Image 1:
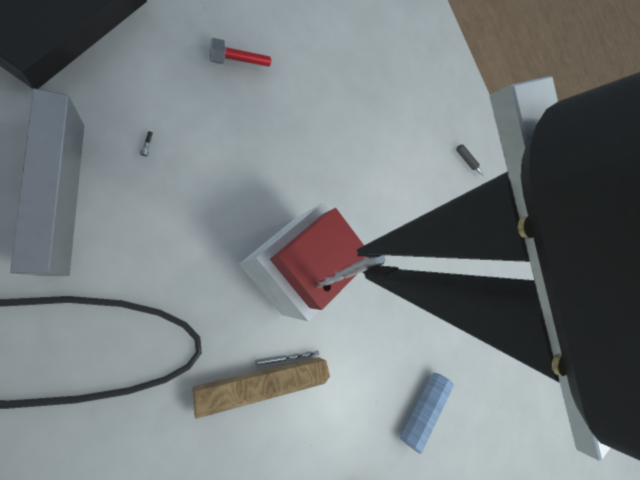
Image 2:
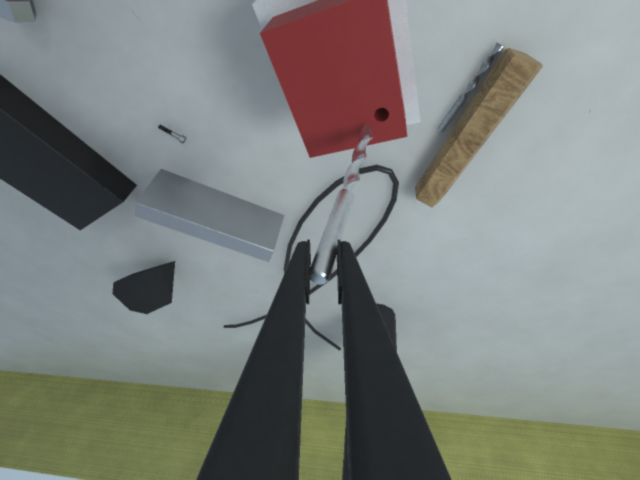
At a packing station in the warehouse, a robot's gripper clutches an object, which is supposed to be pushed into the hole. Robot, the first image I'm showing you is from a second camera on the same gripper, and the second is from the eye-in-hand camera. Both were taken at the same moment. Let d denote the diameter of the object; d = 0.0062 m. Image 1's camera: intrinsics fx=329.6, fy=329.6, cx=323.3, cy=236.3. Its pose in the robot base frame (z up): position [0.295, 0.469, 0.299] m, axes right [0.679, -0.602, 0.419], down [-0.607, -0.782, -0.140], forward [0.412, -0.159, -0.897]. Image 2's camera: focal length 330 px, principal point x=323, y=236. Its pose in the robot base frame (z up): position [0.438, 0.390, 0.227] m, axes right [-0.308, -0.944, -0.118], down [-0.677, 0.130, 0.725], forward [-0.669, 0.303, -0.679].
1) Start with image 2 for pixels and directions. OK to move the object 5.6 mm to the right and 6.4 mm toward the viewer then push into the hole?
Not yet. Swing the object's back end 8 degrees to the right, pivoting on its leading end. Then make that move, and slide it straight in.
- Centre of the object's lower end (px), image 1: x=317, y=284
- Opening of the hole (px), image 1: x=327, y=286
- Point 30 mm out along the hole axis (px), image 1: x=347, y=286
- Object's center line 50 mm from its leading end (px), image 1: x=348, y=271
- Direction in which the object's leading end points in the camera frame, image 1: [-0.36, 0.27, 0.89]
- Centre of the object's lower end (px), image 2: x=368, y=130
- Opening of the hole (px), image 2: x=381, y=114
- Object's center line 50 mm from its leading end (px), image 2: x=344, y=201
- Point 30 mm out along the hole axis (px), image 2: x=381, y=152
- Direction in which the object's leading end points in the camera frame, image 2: [0.26, -0.71, 0.66]
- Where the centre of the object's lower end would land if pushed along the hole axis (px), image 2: x=368, y=128
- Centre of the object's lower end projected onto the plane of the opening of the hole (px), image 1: x=316, y=284
